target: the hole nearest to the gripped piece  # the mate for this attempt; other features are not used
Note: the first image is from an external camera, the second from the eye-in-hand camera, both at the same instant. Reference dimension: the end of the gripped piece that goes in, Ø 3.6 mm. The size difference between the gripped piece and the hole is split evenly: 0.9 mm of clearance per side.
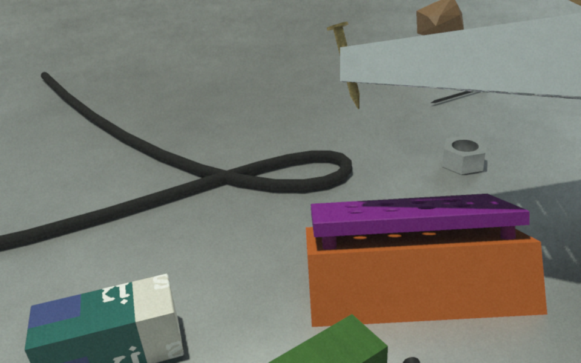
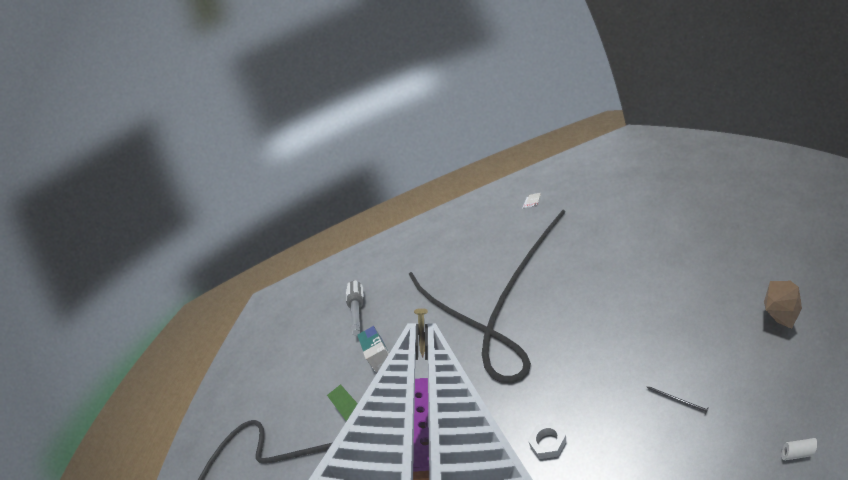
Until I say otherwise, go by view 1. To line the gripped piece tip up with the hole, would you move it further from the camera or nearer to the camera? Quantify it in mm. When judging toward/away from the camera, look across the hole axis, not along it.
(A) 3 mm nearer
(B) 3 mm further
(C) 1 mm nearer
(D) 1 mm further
C
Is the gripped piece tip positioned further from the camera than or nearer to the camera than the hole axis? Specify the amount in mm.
Further, 1 mm
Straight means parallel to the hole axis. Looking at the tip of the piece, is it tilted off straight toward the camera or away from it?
Away
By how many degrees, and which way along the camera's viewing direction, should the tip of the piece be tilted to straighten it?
4° toward the camera
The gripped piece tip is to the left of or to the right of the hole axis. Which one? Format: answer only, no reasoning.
Right
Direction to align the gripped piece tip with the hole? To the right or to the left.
Left
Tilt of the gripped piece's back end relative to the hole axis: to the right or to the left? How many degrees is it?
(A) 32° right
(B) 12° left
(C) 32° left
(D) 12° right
B
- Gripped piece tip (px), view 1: (358, 109)
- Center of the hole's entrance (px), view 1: (356, 211)
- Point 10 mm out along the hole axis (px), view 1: (355, 185)
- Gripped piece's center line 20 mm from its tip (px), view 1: (345, 55)
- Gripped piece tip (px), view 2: (422, 357)
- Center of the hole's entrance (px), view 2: (418, 394)
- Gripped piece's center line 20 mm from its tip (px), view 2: (421, 328)
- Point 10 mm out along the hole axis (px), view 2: (419, 385)
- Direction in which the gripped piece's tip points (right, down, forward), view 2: [0.03, 0.99, 0.15]
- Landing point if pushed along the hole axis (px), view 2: (420, 397)
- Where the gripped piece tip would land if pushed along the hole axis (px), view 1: (363, 211)
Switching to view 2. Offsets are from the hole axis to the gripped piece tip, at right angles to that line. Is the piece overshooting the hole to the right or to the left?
right
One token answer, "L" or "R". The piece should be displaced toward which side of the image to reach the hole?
L
